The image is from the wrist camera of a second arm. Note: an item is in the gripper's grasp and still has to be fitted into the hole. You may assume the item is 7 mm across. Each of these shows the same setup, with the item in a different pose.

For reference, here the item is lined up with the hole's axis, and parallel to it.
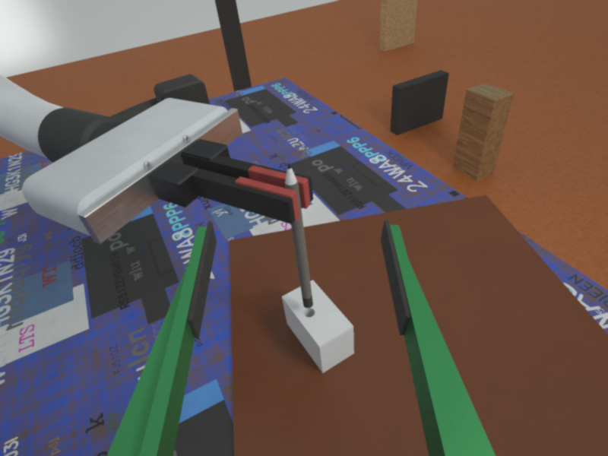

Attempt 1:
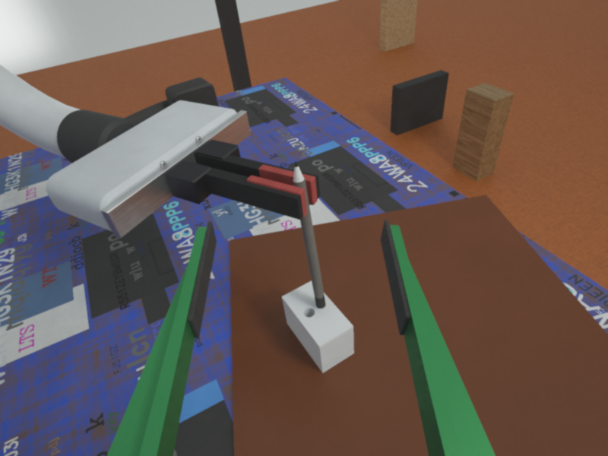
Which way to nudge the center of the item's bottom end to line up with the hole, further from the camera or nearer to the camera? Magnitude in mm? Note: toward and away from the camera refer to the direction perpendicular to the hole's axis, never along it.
Nearer, 4.1 mm

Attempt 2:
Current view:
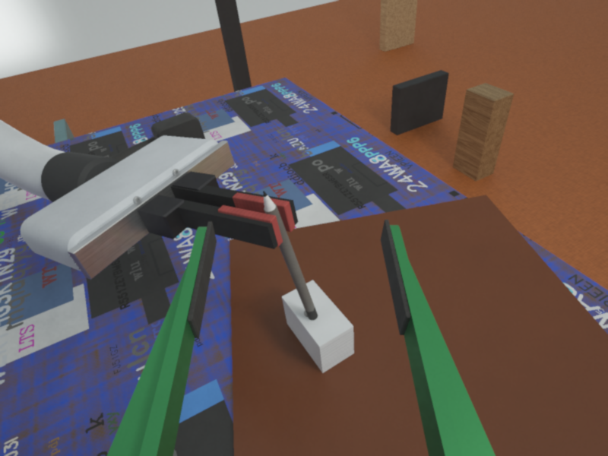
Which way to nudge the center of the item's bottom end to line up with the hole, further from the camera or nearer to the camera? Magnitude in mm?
Further, 4.5 mm
